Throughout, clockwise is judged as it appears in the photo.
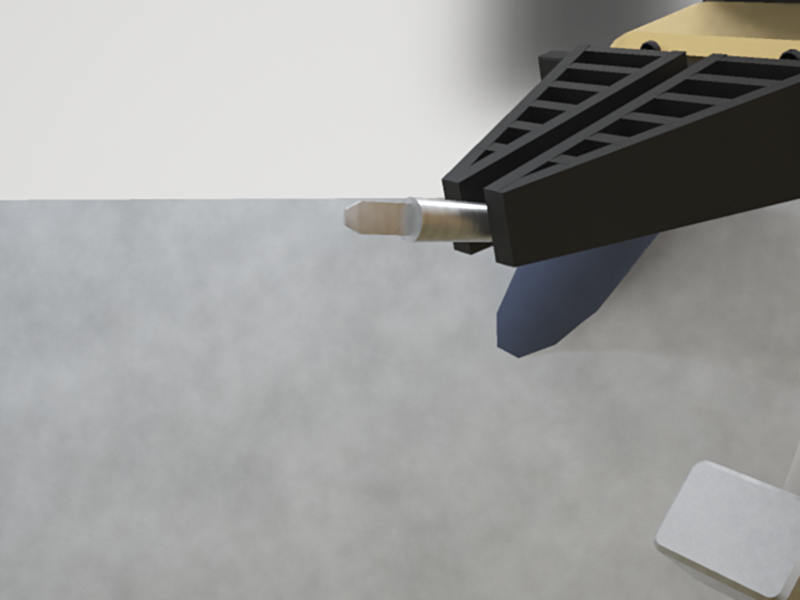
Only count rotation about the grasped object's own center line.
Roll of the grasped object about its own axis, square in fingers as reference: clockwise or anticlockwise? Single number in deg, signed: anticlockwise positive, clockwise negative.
11.6
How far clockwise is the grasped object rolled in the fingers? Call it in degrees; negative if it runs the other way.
-11.6
